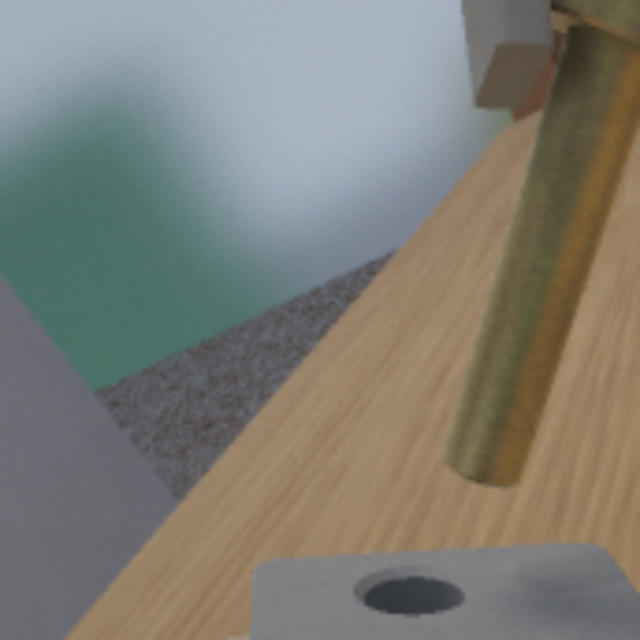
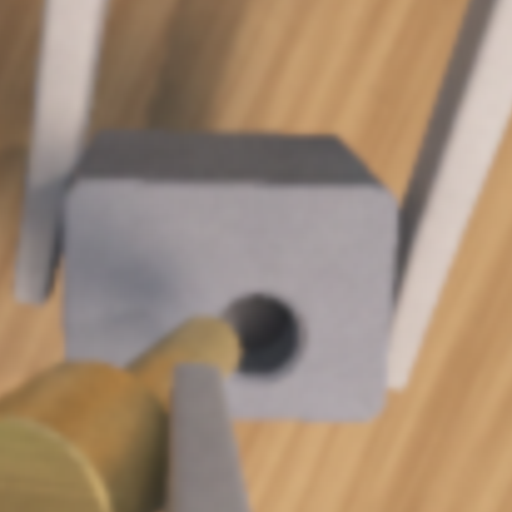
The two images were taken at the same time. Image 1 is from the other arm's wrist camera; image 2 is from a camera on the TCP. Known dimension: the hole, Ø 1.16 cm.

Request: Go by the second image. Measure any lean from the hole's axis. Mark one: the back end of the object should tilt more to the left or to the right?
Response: right
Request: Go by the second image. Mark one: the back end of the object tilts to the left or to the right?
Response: left
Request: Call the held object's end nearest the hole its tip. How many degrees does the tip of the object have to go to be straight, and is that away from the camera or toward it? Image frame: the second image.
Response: 5.1°, toward the camera
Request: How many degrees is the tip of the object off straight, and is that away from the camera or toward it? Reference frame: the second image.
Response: 5.1°, away from the camera
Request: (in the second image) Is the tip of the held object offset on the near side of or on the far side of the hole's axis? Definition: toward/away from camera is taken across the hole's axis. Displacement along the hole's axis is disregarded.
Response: Near side
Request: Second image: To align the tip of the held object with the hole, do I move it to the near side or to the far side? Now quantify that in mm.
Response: Far side, 3.7 mm
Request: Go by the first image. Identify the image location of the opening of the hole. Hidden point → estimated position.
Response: [414, 589]
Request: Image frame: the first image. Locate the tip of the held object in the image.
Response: [480, 473]
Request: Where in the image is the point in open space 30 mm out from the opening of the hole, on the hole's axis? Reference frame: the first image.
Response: [404, 315]
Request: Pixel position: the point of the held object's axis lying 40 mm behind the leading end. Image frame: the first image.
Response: [608, 65]
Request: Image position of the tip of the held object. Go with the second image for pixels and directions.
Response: [206, 349]
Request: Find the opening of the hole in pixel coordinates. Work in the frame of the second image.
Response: [257, 337]
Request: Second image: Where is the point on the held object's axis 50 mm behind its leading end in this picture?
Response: [58, 477]
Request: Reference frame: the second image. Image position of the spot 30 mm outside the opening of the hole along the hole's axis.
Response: [273, 409]
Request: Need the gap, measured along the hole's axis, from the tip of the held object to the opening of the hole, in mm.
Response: 14.3 mm
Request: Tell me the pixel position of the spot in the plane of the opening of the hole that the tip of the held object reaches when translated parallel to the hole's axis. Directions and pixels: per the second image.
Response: [203, 319]
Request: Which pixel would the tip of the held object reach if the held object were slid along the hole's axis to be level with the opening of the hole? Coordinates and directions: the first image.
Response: [480, 593]
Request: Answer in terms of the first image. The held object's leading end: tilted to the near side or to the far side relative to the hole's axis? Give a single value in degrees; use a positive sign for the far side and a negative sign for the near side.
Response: -0.5
